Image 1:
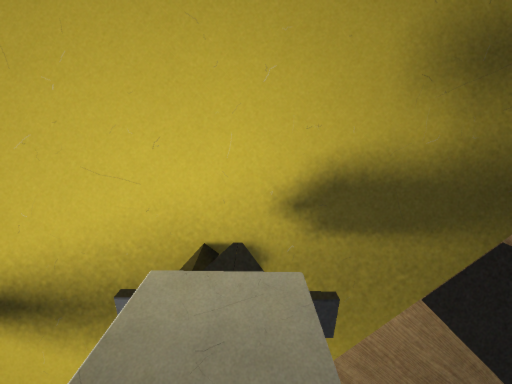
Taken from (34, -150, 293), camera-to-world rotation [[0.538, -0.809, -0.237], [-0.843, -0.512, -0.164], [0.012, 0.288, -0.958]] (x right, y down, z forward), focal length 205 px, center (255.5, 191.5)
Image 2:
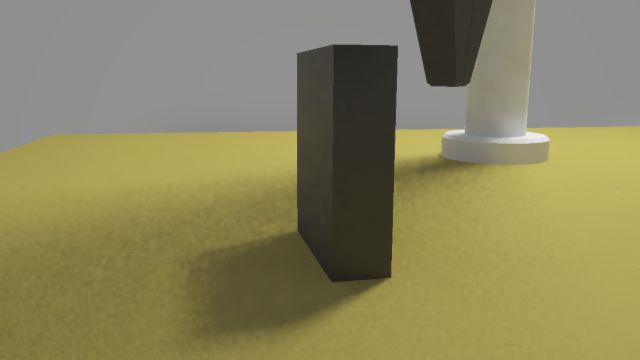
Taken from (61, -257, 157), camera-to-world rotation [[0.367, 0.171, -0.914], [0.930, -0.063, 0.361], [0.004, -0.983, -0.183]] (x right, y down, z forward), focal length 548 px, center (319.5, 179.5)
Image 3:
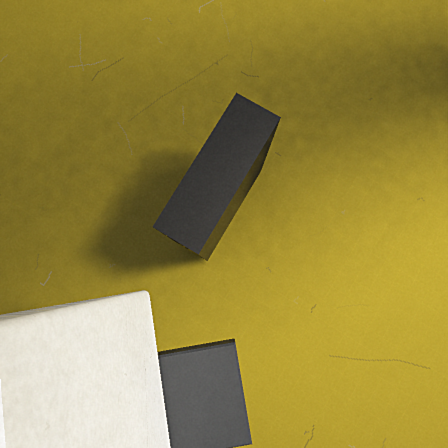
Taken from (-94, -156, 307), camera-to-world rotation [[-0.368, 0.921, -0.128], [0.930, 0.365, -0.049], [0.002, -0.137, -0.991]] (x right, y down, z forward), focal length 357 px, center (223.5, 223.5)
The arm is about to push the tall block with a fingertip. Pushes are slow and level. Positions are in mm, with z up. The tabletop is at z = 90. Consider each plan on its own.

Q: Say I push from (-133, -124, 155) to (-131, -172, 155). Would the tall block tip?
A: Yes

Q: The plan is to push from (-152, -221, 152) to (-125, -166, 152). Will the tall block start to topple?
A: Yes
